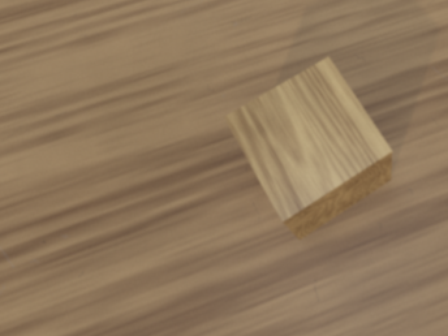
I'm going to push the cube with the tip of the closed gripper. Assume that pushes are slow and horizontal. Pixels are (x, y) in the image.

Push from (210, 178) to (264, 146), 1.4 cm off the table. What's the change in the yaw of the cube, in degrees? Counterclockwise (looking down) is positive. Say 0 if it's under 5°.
-16
